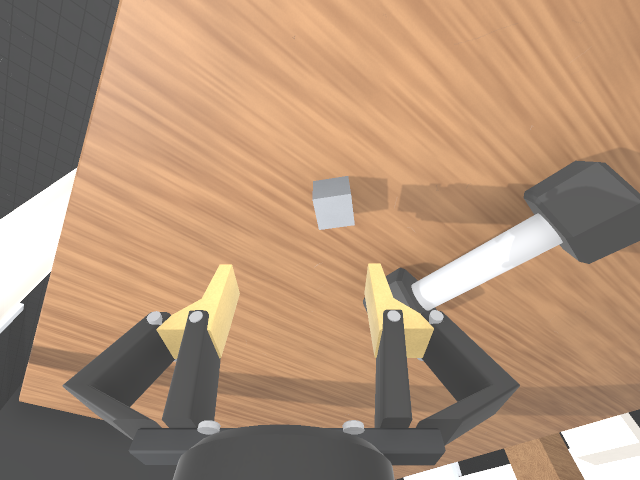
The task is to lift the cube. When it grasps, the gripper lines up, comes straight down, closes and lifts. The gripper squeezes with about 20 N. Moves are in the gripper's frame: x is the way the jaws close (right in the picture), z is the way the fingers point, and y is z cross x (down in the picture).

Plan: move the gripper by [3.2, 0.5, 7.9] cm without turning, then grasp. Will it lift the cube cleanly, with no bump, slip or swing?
Yes.

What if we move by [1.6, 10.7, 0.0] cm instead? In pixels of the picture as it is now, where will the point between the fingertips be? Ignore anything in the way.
[332, 387]

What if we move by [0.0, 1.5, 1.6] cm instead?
[304, 276]

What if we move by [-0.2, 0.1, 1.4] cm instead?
[299, 260]

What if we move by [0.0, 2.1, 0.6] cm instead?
[303, 299]
